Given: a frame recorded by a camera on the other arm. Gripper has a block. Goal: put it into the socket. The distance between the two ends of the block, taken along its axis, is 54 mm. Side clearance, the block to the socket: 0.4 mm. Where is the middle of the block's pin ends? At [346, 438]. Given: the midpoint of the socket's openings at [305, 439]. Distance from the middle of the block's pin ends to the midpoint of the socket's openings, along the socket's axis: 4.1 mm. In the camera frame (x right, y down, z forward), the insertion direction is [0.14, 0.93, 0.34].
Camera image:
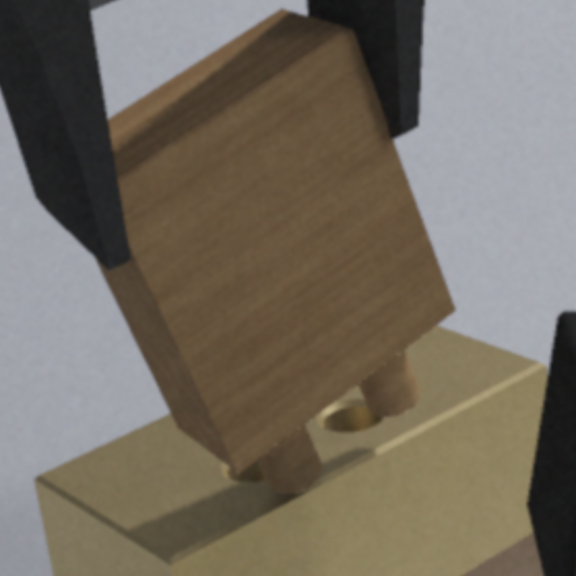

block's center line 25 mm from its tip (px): [282, 289]
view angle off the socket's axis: 61.8°
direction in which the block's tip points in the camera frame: [0.35, 0.81, 0.47]
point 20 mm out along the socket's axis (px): [286, 306]
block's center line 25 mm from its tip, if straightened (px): [324, 263]
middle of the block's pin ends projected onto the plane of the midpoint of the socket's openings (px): [350, 465]
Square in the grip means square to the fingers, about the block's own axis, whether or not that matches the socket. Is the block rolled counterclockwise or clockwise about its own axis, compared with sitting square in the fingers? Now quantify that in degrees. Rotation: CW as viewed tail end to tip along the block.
0.7° counterclockwise
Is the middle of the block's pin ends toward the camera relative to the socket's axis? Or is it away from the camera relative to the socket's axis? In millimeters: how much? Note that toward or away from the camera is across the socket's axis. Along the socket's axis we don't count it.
9.0 mm toward
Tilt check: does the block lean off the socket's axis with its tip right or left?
right
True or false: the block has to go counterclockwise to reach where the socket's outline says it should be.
True.
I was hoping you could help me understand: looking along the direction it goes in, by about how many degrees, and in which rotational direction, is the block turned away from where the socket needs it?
6.6° clockwise
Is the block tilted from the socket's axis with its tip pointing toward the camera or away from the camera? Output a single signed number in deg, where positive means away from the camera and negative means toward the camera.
9.8
